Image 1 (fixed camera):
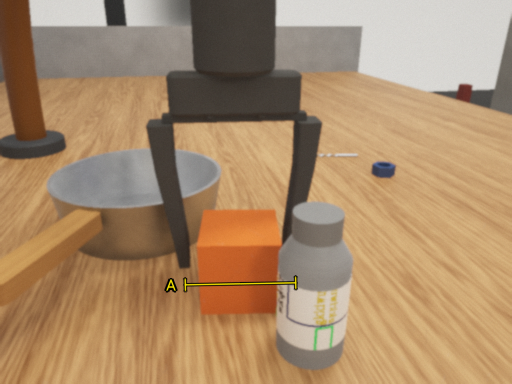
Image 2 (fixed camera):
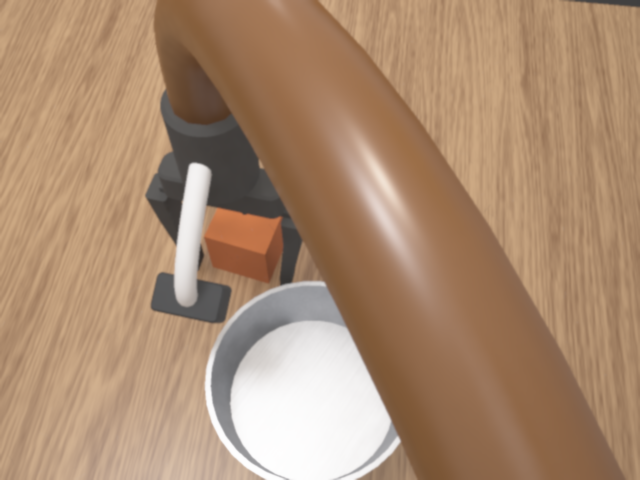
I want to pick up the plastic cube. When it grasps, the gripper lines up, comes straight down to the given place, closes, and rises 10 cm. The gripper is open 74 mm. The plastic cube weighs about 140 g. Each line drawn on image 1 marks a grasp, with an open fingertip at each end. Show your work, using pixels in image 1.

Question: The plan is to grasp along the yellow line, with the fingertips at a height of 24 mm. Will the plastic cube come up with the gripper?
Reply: Open fingertips: (185, 284) and (295, 282)
Way in: clear.
The fingers overlap it by 30 mm from their tips.
Width at the pads: 53 mm
Once gripped, the pads press on it head-on.
Weight: about 140 g
Center of mass: (239, 259), 25 mm horizontally from the middle of where it's gripped
The pads can hold that.
Answer: Yes.
